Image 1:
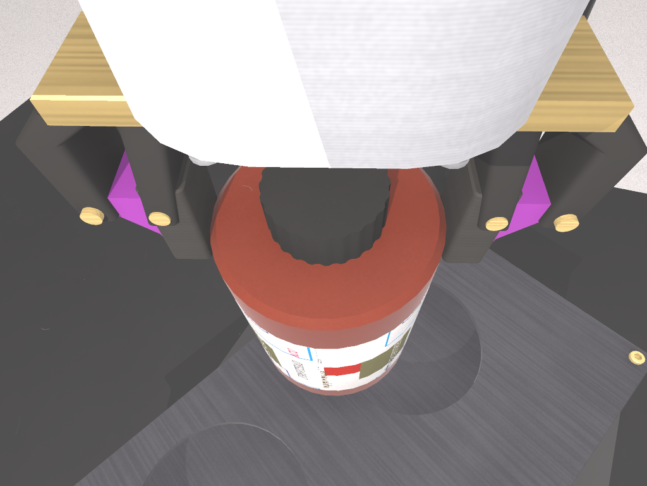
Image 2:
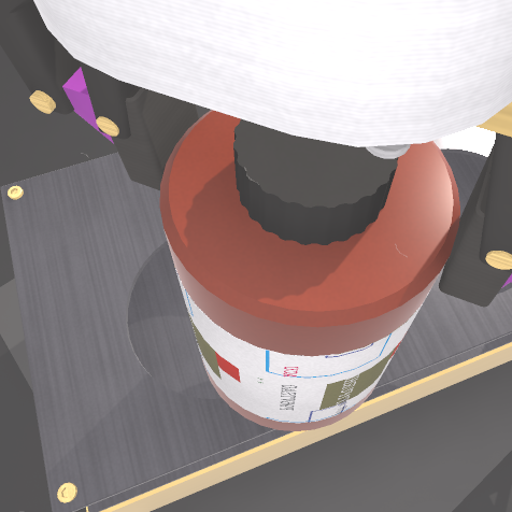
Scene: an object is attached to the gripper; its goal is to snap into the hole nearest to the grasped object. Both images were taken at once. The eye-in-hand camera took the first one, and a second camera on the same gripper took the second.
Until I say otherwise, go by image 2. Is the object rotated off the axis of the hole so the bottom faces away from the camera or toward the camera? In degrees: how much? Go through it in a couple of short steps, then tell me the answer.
If it were straight, the object would be seen about 15° from end-on
It's seen about 22° from end-on
Its back end leans 22 - 15 = 7° away from the camera, so its bottom points toward the camera
So: Toward, 7°
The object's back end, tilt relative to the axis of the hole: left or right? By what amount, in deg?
Right, 4°
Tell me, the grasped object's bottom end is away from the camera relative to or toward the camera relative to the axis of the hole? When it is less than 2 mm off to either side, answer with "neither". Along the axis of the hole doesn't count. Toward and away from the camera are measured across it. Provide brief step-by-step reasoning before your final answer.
Image 2: bottom at [294, 336], hole at [218, 304]
Image 1: bottom at [334, 322], hole at [405, 337]
Let g be the gap along the axis, d the offset away from image 2's camera, and s the offset to the right in image 2
s ≈ 22.9 mm
In image 2 it looks -19.0 mm out along the axis: 0.33 g + 0.93 d - 0.17 s = -19.0
In image 1 it looks -1.6 mm out along the axis: 0.43 g - 0.53 d - 0.73 s = -1.6
Solving: g = 10.5 mm, d = -20.0 mm
So: Toward
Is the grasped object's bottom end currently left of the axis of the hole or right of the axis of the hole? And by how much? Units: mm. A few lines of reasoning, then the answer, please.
Bottom at [294, 336], hole at [218, 304]
Gap along the axis ≈ 10.4 mm
Pushed straight in, it lands at [294, 343]
Its miss has a component of 66.4 px right
Scale that way ≈ 2.89 px/mm
Offset = 66.4 / 2.89 = 23.0 mm
So: Right, 23.0 mm
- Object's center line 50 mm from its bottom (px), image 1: [330, 269]
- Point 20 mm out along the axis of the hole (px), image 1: [410, 316]
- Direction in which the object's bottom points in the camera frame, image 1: [0.05, 0.49, 0.87]
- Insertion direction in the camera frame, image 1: [0.06, 0.60, 0.80]
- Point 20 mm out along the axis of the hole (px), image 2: [210, 284]
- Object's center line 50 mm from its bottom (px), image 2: [303, 260]
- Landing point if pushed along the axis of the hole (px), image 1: [334, 332]
